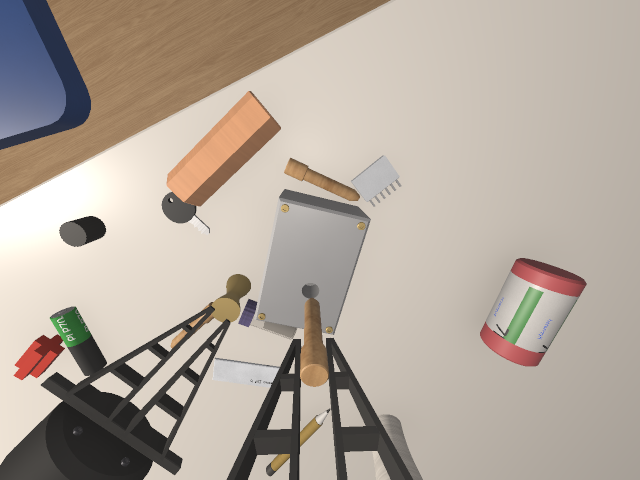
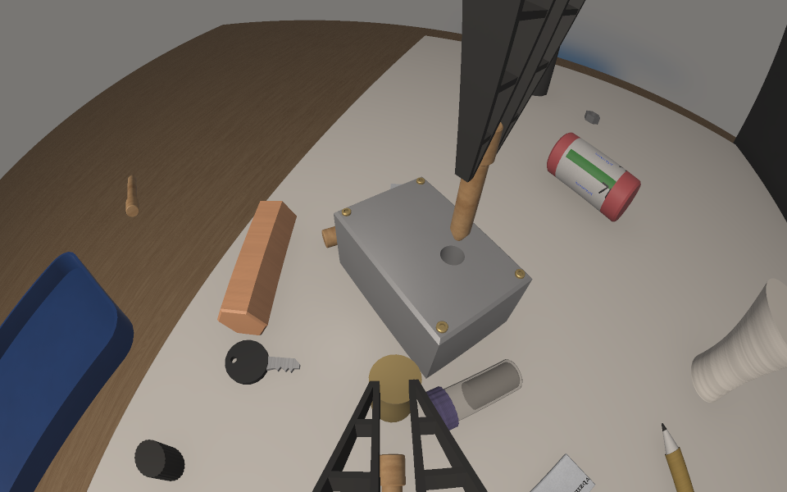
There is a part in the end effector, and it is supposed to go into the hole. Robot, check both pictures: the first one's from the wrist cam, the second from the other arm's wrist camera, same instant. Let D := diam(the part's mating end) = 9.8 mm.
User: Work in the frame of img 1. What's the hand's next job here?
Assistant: It's lined up and straight, so guide it straight in.
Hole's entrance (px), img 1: [310, 290]
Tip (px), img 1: [311, 300]
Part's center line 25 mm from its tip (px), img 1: [312, 324]
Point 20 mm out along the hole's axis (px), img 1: [310, 306]
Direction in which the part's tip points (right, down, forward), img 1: [-0.01, -0.30, 0.95]
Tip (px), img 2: [458, 237]
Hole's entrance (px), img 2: [452, 255]
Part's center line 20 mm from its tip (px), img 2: [466, 206]
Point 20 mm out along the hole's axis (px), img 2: [459, 227]
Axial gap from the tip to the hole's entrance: 12.9 mm
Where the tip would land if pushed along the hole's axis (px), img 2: [453, 254]
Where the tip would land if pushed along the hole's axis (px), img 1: [311, 290]
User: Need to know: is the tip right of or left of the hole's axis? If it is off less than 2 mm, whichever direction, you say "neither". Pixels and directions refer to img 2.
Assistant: neither
